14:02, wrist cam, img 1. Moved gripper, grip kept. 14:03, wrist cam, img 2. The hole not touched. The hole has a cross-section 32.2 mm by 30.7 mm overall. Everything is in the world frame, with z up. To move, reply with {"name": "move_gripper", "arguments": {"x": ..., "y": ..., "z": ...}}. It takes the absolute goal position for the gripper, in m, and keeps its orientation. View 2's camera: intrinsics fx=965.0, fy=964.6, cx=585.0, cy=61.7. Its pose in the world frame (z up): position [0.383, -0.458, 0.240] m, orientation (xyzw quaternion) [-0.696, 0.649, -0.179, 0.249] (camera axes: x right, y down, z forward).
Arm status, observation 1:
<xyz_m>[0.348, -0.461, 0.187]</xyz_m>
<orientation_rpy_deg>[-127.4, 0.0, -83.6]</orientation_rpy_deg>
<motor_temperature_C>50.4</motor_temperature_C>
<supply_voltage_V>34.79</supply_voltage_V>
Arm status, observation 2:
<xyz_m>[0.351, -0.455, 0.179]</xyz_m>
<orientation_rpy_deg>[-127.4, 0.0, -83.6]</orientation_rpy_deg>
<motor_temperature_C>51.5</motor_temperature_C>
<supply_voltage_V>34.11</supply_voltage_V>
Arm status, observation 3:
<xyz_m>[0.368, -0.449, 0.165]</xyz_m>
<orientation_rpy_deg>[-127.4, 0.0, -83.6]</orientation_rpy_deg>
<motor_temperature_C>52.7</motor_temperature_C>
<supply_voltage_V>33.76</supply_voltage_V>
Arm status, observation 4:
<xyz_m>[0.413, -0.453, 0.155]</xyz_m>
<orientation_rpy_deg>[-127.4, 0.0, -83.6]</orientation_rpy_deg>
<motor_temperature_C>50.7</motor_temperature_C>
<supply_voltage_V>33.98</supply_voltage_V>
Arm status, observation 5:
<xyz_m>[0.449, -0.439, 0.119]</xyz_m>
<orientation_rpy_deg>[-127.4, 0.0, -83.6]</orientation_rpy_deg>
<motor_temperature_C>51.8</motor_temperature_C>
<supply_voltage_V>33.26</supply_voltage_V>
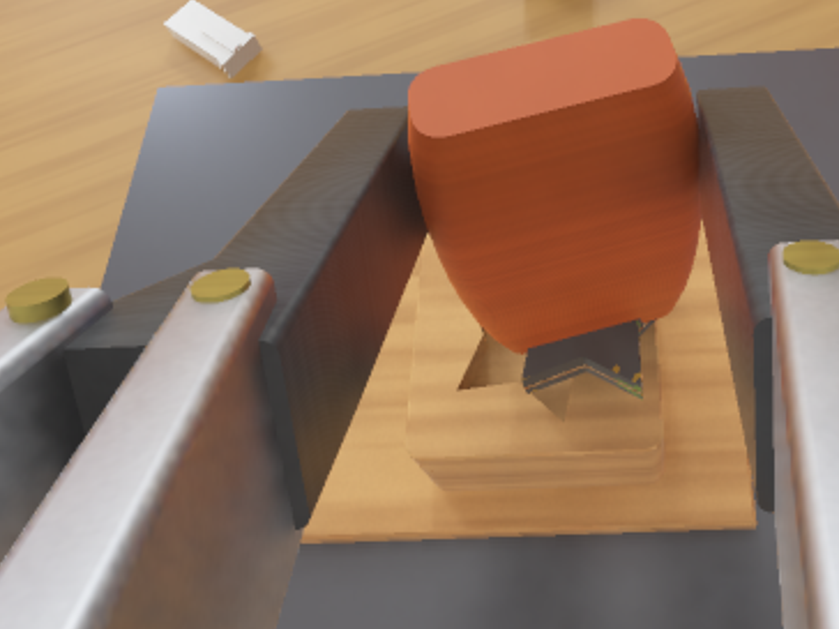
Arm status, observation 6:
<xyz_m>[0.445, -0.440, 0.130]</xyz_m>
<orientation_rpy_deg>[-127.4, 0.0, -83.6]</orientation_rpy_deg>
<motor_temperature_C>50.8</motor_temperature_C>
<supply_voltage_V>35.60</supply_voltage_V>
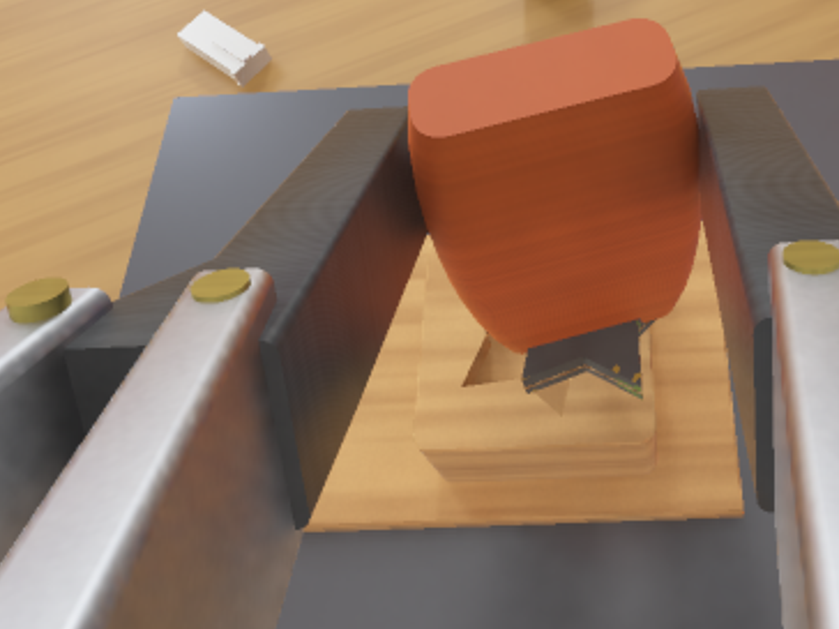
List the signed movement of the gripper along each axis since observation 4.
[0.032, 0.013, -0.025]
